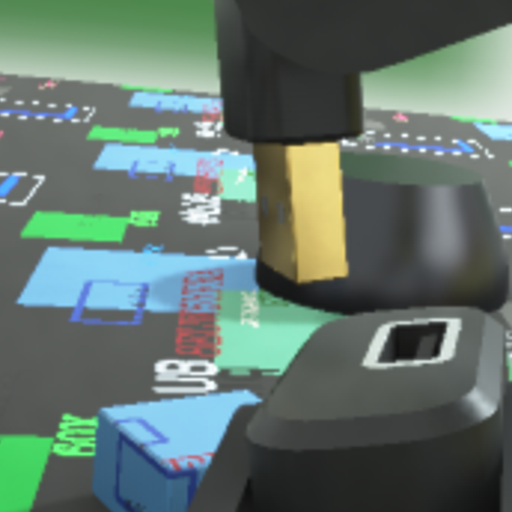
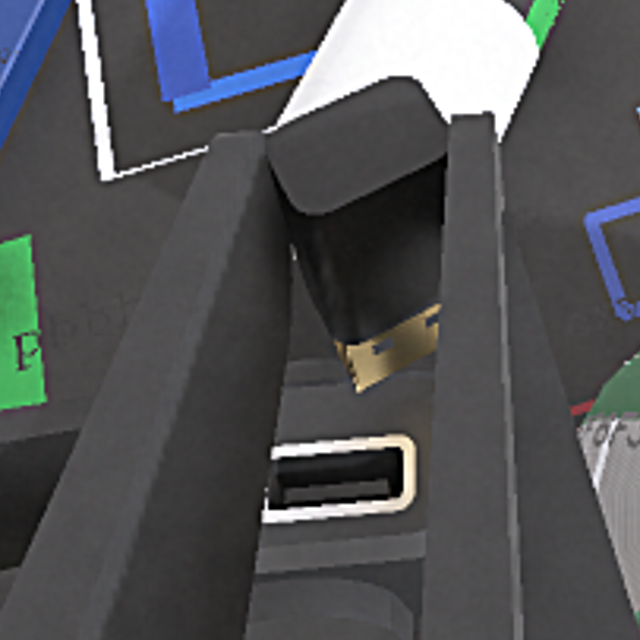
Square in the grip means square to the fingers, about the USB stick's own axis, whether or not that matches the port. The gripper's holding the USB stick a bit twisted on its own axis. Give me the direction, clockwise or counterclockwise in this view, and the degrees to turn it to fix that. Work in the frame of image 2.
Clockwise, 26°
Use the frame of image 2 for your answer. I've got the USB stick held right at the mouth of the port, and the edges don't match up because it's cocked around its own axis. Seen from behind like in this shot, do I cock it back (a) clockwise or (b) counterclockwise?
a
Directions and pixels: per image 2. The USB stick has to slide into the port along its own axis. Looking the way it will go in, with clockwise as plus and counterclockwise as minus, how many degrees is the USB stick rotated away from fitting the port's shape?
-26°
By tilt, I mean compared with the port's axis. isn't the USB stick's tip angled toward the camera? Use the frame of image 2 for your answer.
no
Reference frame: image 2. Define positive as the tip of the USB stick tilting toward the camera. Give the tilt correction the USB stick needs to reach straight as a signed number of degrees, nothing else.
2
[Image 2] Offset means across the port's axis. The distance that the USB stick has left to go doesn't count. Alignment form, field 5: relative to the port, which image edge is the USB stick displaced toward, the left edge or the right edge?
Right edge
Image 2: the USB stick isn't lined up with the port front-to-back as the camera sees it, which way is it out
back, away from the camera
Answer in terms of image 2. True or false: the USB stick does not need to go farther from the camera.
True
